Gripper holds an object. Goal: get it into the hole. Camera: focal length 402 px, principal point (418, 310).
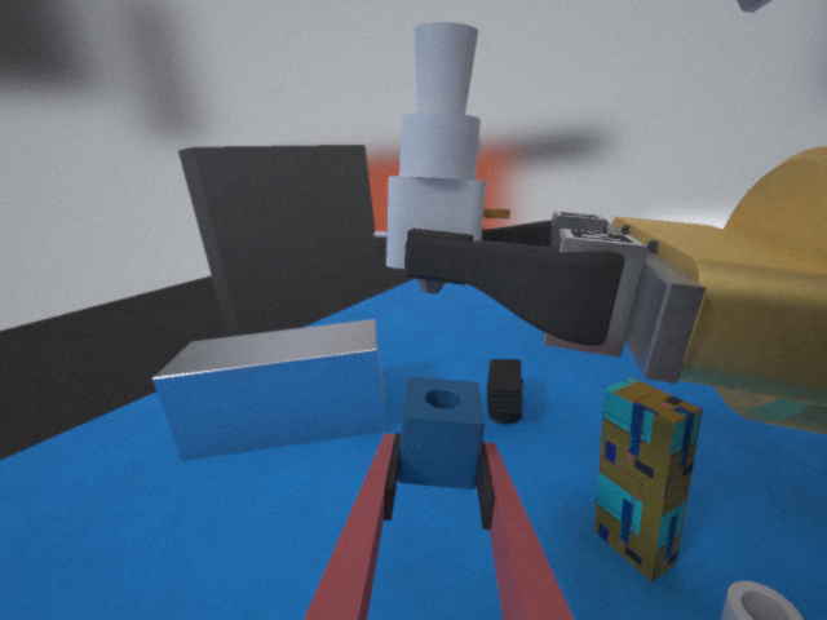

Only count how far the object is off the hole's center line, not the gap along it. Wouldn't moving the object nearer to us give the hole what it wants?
Yes

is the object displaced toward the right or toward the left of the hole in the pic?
toward the left

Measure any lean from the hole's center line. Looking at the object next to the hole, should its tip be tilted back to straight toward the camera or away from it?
Its tip should be tilted back away from the camera.

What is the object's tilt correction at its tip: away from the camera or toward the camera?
The tip needs 2.7° away from the camera.
